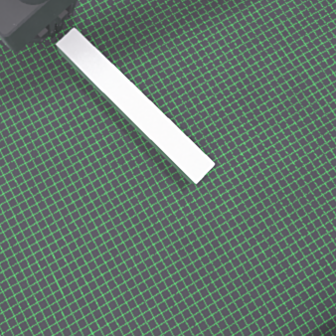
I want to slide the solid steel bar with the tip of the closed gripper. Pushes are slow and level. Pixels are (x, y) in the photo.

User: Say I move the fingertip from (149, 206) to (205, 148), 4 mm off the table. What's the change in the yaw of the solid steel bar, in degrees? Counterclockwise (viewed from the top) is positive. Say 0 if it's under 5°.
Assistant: 28
